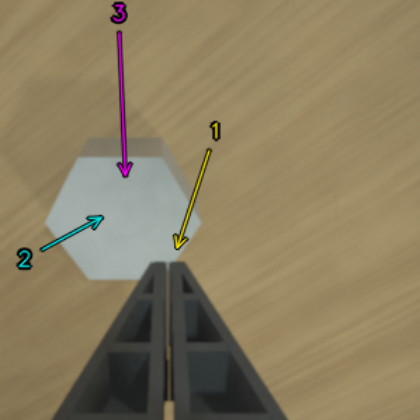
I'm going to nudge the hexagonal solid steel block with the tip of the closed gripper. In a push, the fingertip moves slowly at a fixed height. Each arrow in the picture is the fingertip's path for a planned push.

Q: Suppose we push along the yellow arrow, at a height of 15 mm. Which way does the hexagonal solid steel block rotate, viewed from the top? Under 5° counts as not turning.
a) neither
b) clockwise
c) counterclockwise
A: b
